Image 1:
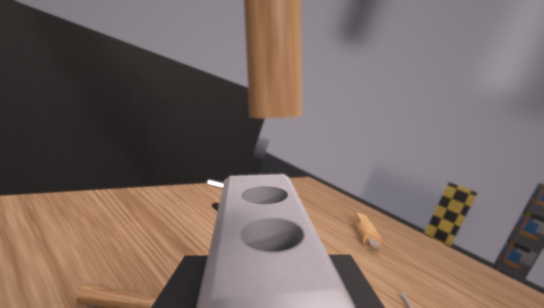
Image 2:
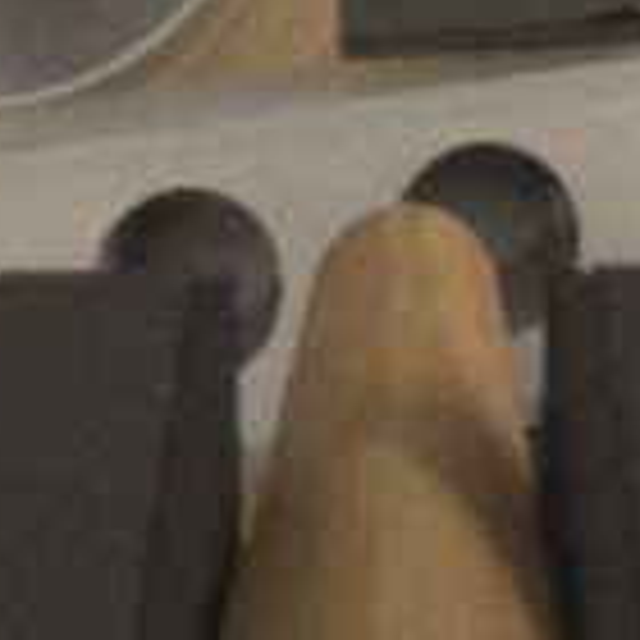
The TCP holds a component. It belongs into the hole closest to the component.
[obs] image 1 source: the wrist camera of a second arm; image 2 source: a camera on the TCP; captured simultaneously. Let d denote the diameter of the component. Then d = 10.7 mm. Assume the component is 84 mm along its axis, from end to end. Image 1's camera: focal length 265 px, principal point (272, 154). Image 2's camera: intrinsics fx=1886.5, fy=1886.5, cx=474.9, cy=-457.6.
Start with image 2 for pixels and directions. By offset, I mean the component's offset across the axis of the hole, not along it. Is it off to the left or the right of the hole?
left
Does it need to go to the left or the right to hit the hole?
right
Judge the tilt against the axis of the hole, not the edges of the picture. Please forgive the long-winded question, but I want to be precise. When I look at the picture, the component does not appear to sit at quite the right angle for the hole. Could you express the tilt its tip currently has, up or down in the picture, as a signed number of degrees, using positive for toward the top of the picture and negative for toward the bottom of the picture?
+2°
